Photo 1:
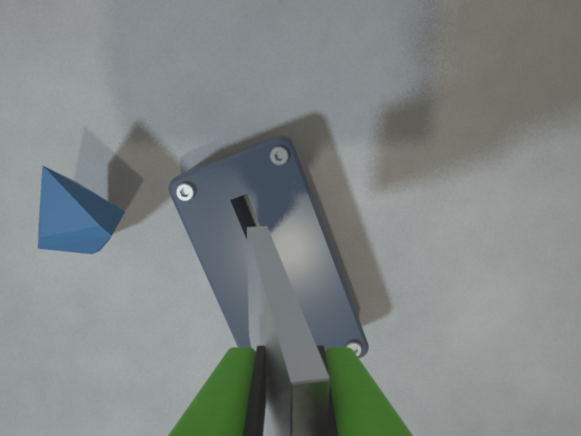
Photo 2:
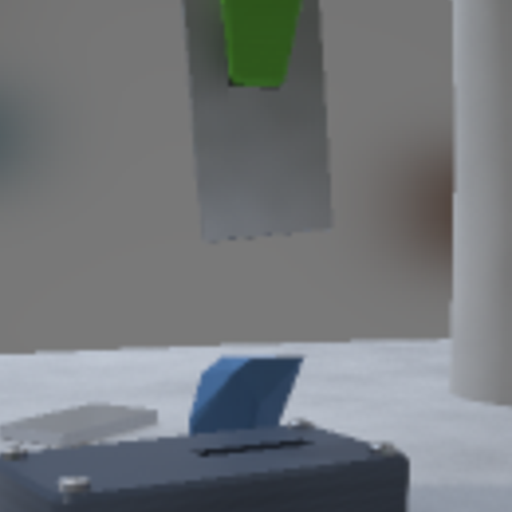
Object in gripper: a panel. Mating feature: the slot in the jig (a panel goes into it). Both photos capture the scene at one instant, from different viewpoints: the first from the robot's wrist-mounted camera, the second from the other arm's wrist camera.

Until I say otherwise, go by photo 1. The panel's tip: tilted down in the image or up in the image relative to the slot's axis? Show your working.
Tip at (257, 282)
30 mm back along its center line: (279, 364)
If it were straight, that would be at (246, 347)
The difference has a component of 18.9 px down in the image
At about 5.58 px/mm, that's 18.9 / 5.58 = 3.4 mm
Its rear end leans asin(3.4 / 30) = 7° that way, so its tip points up in the image
Final answer: up
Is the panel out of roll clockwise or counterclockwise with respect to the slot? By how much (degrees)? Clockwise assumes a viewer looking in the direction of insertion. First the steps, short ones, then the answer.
Across its tip, its midline runs from (247, 282) to (267, 281)
Matched to the slot, that would run from (248, 285) to (266, 278)
So it's rolled about 21° clockwise
Final answer: 21° clockwise
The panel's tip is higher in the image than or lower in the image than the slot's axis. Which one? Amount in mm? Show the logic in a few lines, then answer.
Tip at (257, 282), slot at (254, 236)
Gap along the axis ≈ 45.9 mm
Pushed straight in, it lands at (265, 232)
Its miss has a component of 4.2 px up in the image
Scale that way ≈ 2.97 px/mm
Offset = 4.2 / 2.97 = 1.4 mm
Final answer: 1.4 mm higher
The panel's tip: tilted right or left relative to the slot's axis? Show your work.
Tip at (257, 282)
30 mm back along its center line: (279, 364)
If it were straight, that would be at (246, 347)
The difference has a component of 31.9 px right
At about 6.12 px/mm, that's 31.9 / 6.12 = 5.2 mm
Its rear end leans asin(5.2 / 30) = 10° that way, so its tip points left
Final answer: left
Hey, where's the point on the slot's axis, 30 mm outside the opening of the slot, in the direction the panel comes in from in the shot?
(247, 265)
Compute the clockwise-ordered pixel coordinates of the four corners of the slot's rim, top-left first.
(230, 200), (246, 193), (278, 272), (262, 278)
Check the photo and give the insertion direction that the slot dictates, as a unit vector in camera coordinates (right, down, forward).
[-0.01, -0.21, 0.98]
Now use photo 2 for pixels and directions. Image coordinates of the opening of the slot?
(254, 447)
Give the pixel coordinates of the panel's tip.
(267, 233)
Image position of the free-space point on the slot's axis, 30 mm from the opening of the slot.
(256, 308)
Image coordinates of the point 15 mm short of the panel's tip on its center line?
(262, 162)
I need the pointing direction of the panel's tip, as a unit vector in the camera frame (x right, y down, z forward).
[0.08, 0.90, 0.43]
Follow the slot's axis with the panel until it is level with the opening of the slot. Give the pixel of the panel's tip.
(263, 451)
